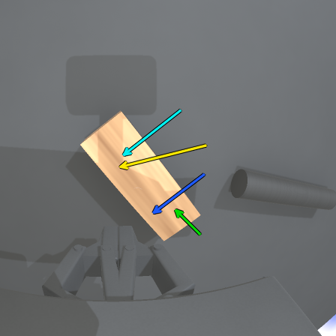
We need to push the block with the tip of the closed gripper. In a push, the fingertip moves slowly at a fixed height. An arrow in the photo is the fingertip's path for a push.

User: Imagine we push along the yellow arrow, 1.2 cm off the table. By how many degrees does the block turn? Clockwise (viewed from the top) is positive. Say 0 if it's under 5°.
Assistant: -41
